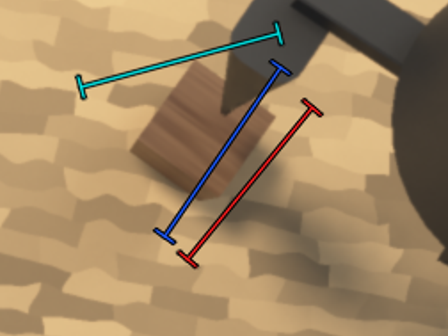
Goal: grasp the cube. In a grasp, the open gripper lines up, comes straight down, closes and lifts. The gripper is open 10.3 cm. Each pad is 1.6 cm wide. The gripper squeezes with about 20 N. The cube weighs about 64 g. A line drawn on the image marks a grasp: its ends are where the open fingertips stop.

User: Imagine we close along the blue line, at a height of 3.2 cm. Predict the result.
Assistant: It's held firmly, and lifts cleanly.
